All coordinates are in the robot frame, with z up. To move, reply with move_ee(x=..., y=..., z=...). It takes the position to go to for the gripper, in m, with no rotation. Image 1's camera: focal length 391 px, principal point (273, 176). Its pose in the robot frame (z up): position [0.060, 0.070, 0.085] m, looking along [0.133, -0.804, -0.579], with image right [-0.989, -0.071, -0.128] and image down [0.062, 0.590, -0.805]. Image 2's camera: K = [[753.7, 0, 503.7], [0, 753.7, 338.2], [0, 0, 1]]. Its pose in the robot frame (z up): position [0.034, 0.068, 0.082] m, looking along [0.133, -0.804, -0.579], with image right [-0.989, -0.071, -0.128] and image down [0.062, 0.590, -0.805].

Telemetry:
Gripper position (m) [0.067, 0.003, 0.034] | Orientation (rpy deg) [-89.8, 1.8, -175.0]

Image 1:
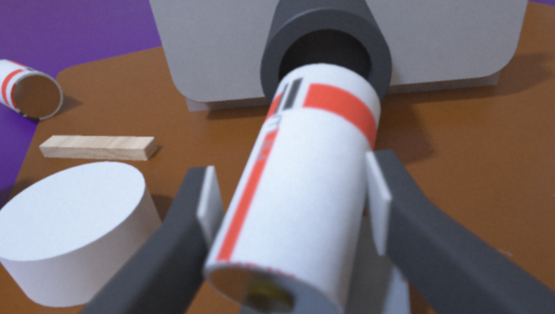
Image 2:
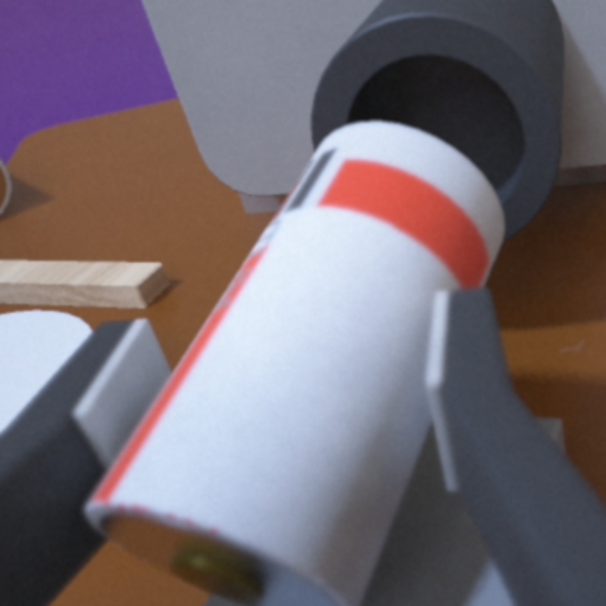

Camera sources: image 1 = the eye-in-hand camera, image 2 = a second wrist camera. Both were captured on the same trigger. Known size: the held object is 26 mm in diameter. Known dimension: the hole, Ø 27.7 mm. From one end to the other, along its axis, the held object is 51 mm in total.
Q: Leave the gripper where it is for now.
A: move_ee(x=0.067, y=0.003, z=0.034)
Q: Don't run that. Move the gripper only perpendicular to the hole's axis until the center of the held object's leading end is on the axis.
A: move_ee(x=0.067, y=0.003, z=0.033)
